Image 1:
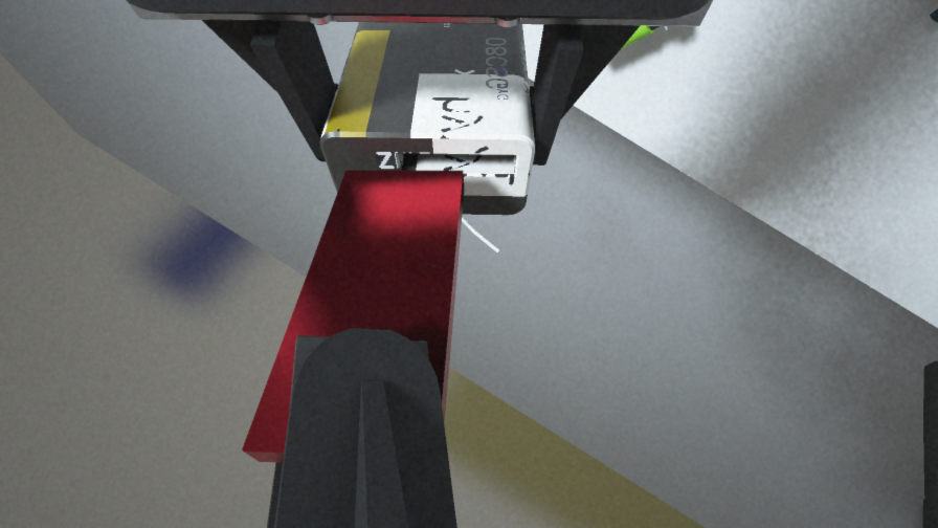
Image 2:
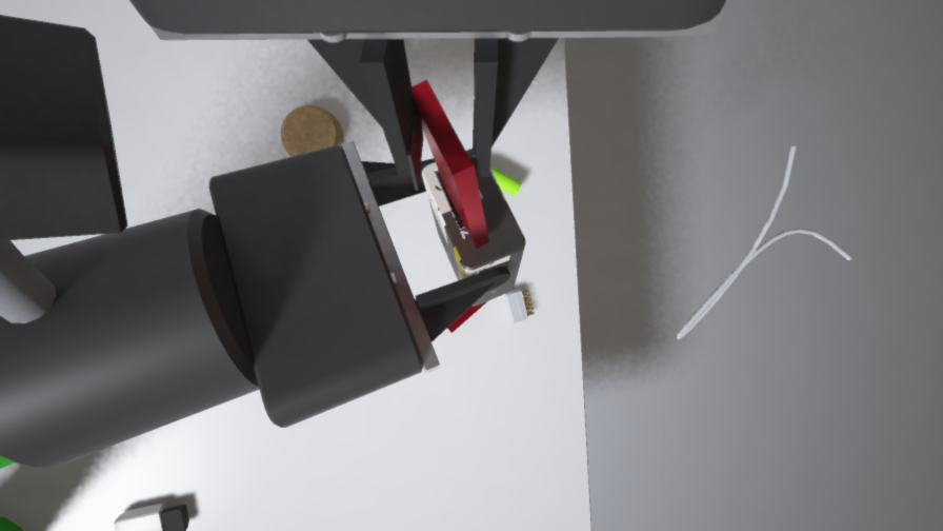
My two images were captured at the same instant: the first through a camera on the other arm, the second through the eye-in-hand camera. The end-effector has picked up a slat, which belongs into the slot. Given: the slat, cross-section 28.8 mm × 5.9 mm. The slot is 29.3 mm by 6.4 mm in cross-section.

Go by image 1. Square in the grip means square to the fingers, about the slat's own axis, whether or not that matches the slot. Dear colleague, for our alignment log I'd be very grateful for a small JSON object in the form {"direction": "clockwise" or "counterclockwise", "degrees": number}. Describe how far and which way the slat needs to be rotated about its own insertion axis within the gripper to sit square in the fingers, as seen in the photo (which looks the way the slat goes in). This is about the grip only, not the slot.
{"direction": "clockwise", "degrees": 27}
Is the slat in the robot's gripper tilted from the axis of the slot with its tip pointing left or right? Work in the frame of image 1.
Right
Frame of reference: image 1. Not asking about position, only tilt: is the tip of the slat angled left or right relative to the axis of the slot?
Right
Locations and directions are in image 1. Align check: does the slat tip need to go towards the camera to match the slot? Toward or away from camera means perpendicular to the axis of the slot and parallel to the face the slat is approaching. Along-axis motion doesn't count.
Yes
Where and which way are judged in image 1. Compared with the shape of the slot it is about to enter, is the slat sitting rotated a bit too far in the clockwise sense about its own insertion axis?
No
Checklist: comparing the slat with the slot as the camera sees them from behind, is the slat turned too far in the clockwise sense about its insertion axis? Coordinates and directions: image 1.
No
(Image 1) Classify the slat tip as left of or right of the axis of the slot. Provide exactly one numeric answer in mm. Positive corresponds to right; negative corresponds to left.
-12.4
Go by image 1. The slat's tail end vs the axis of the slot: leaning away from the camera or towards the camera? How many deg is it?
5° towards
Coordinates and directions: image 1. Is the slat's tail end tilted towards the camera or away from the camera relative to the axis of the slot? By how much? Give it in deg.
5° towards
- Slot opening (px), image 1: (457, 165)
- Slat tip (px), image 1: (405, 179)
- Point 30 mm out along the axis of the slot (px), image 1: (452, 263)
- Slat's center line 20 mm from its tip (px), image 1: (392, 238)
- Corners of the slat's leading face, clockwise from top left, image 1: (345, 169), (463, 169), (464, 188), (352, 188)
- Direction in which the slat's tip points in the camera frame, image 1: [0.05, -0.77, 0.63]
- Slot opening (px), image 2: (454, 195)
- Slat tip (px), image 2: (467, 215)
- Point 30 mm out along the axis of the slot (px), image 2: (448, 157)
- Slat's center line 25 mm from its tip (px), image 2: (459, 190)
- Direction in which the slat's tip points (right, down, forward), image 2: [0.10, 0.24, 0.96]
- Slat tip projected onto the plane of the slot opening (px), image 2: (467, 220)
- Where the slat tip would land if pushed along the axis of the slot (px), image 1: (407, 167)
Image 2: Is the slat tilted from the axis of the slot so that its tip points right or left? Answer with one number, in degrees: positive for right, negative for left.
5
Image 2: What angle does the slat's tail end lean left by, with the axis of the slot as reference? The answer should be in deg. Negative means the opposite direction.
5
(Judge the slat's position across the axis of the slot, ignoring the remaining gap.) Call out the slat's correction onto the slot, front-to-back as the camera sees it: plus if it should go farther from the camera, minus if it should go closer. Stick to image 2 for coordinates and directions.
+11.9 mm
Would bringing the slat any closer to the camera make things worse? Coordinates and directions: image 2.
Yes
